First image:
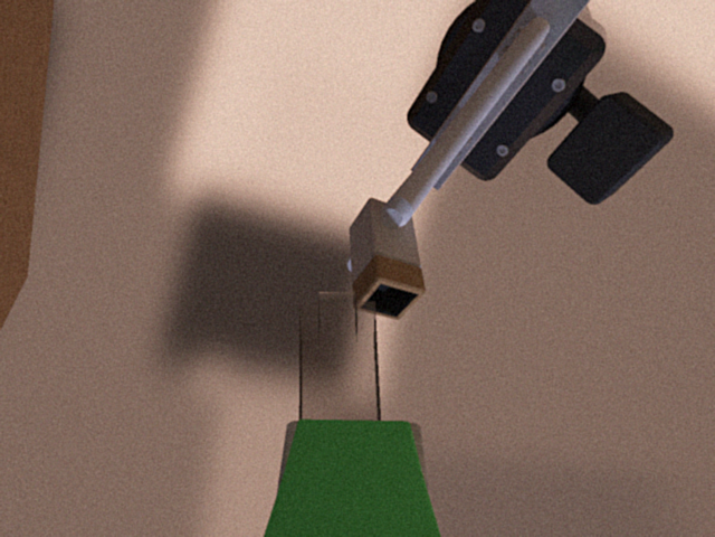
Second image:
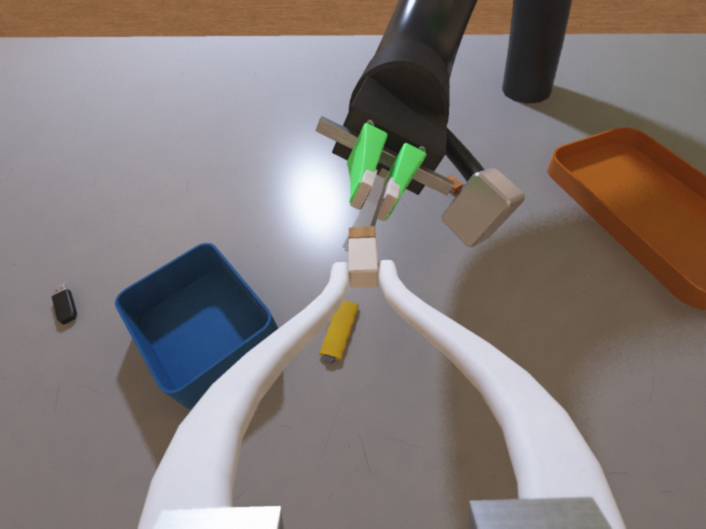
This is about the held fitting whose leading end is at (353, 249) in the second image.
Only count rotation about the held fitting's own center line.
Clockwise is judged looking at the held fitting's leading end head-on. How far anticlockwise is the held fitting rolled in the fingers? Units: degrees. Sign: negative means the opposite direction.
0

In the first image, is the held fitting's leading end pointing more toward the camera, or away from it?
away

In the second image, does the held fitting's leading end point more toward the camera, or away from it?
toward
